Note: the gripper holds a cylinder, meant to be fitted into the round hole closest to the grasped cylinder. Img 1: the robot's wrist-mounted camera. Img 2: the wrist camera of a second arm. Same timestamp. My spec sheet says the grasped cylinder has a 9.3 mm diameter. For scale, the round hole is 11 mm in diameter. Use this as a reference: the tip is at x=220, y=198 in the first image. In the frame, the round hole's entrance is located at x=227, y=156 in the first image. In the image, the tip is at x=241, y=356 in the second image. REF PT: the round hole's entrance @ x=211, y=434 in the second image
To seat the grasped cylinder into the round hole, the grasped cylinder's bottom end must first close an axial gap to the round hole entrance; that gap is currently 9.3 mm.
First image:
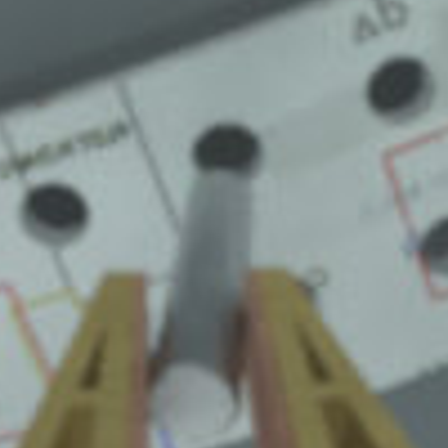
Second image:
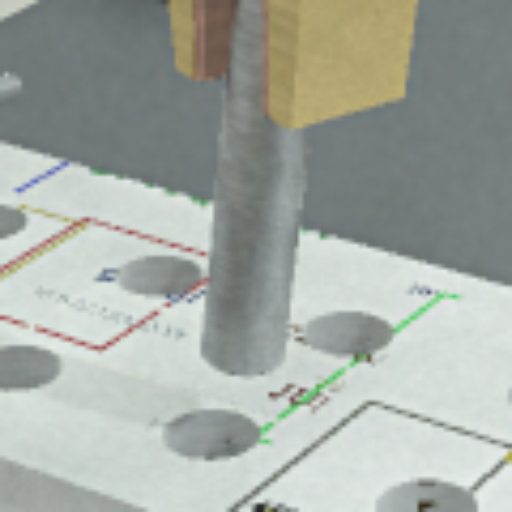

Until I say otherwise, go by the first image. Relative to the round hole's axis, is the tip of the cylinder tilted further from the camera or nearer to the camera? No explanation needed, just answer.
Nearer

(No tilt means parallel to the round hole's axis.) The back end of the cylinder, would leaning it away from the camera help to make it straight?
No

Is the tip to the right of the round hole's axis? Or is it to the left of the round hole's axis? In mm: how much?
Left, 2.0 mm

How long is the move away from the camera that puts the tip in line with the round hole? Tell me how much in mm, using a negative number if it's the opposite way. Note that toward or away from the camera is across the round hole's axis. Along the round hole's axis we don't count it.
-3.1

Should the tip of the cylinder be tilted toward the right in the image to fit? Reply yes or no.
no

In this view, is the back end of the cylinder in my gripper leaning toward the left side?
Yes
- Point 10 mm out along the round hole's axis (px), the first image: x=231, y=177
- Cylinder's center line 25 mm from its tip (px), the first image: x=209, y=280
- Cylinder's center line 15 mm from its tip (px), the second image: x=254, y=236
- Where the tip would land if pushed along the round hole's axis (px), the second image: x=243, y=430
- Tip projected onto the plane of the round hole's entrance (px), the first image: x=217, y=178
